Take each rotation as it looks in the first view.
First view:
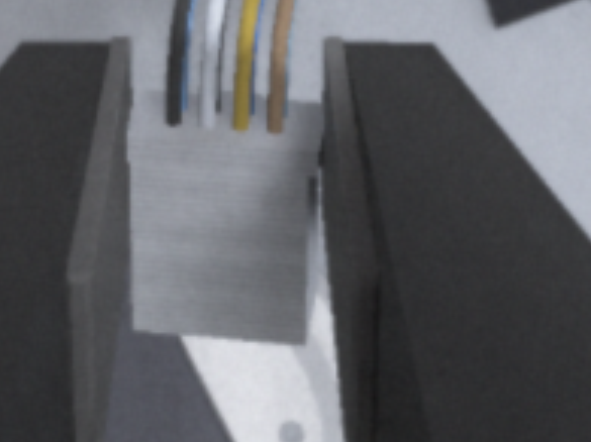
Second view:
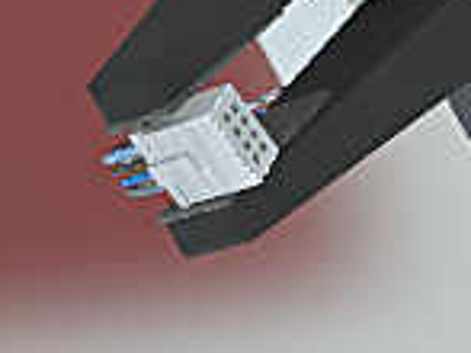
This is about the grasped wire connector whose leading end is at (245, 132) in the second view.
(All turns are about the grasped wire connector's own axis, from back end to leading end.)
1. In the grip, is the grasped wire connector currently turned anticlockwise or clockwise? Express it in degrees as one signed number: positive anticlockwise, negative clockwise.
-9
